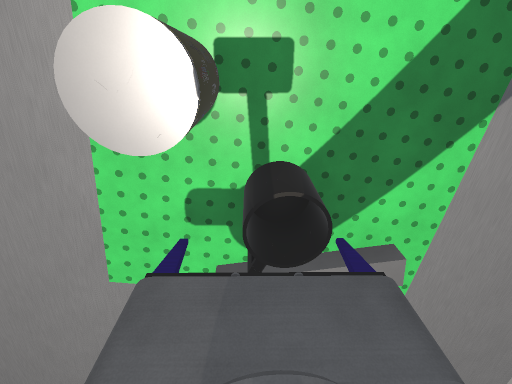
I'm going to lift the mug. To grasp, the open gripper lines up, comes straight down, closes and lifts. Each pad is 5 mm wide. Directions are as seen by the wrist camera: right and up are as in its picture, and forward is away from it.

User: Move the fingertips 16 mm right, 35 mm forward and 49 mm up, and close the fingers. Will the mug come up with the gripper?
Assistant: No.

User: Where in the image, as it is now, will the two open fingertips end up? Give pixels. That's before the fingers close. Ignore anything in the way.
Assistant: (217, 175) and (341, 176)

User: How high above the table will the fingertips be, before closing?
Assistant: 51 mm

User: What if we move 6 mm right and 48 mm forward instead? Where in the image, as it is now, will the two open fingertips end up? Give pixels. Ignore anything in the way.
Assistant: (208, 230) and (326, 230)

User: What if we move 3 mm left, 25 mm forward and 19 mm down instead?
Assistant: (192, 258) and (322, 257)
